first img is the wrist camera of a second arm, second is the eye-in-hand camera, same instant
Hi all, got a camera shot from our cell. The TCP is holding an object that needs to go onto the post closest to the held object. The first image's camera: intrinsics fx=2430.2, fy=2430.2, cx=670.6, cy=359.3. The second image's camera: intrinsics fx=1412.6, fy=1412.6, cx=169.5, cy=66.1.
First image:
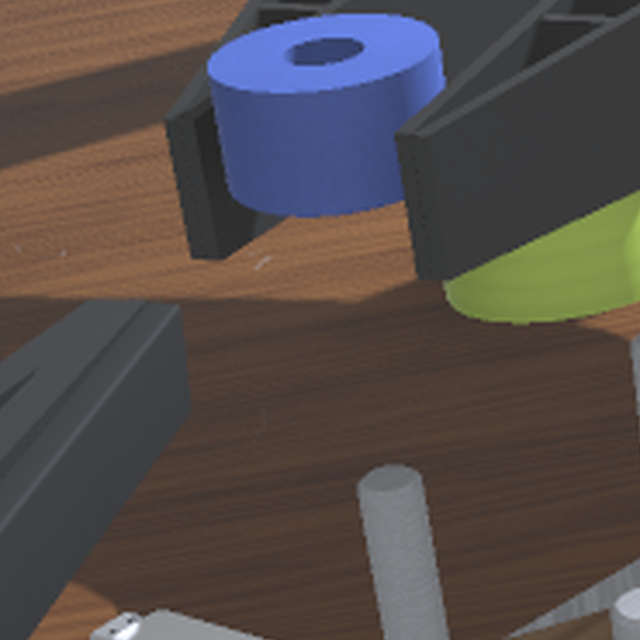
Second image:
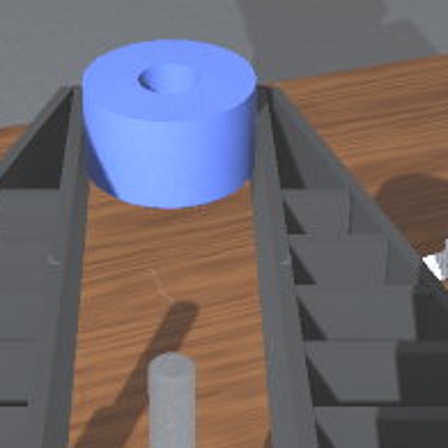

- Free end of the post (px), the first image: x=388, y=478
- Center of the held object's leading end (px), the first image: x=342, y=173
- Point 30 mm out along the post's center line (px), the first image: x=335, y=178
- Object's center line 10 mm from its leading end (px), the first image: x=325, y=64
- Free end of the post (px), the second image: x=172, y=364
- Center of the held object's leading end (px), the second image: x=170, y=163
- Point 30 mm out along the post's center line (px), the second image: x=172, y=160
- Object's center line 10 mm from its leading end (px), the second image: x=169, y=87
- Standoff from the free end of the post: 30.1 mm
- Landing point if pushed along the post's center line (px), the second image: x=170, y=369
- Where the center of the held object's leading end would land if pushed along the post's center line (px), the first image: x=395, y=473
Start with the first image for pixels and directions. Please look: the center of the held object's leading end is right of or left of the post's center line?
Right
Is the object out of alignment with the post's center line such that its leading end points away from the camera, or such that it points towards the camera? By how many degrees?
0°
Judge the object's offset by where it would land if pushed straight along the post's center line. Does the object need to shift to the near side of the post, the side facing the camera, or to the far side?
near
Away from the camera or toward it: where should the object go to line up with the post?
Toward it
